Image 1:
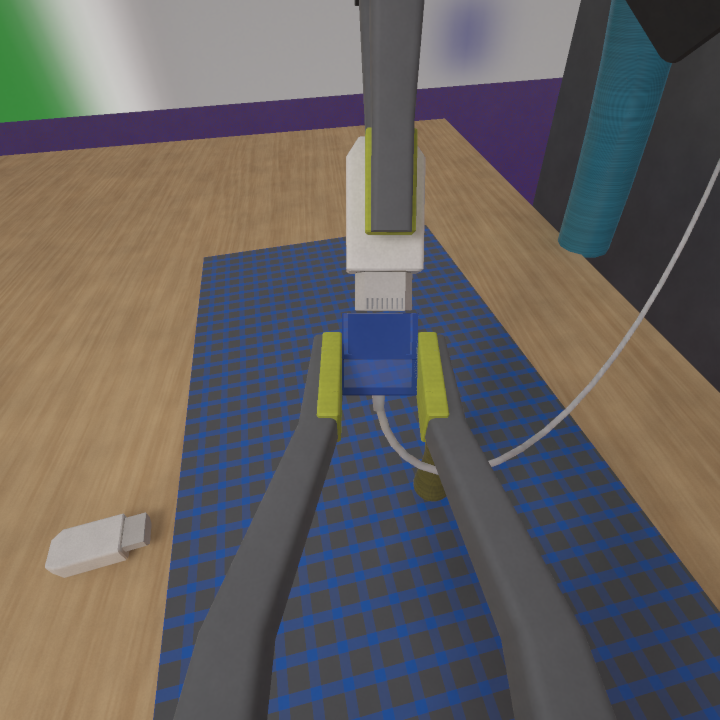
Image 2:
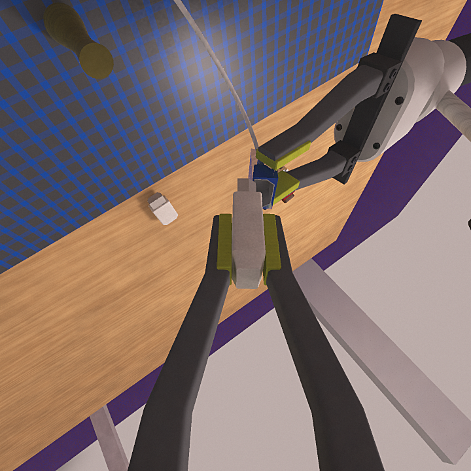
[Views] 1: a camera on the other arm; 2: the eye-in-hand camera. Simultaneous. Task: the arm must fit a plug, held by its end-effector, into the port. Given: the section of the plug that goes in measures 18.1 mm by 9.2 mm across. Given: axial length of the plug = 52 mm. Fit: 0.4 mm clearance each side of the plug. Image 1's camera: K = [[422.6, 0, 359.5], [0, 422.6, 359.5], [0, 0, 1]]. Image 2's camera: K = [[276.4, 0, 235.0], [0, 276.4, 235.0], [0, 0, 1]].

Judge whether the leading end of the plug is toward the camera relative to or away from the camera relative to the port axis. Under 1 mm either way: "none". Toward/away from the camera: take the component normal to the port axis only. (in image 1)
away
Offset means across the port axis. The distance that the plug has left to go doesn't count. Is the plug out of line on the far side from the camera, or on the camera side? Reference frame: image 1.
On the far side from the camera, 8.9 mm.
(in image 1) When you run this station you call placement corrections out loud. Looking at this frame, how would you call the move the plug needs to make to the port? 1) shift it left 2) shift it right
1
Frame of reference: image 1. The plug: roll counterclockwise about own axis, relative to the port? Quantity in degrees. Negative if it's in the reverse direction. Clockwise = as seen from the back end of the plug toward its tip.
2
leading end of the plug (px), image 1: (383, 310)
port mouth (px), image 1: (379, 313)
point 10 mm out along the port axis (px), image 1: (379, 279)
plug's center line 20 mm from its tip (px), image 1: (383, 247)
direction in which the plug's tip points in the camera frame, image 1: [0.00, 0.99, 0.12]
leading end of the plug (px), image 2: (246, 191)
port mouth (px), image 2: (262, 194)
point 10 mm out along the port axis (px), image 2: (263, 207)
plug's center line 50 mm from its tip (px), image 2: (247, 276)
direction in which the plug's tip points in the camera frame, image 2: [0.01, -0.78, 0.62]
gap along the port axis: 0.7 mm
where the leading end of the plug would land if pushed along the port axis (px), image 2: (246, 190)
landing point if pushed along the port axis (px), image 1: (383, 312)
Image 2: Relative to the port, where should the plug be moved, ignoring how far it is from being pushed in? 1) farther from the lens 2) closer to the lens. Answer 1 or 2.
1
